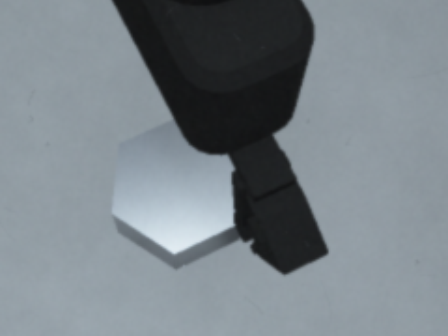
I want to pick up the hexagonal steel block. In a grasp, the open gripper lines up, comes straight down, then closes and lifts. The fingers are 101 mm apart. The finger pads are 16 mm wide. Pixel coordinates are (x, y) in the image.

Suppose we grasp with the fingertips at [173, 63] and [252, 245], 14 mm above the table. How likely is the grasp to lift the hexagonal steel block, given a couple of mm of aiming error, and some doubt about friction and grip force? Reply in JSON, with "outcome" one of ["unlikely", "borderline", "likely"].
{"outcome": "unlikely"}
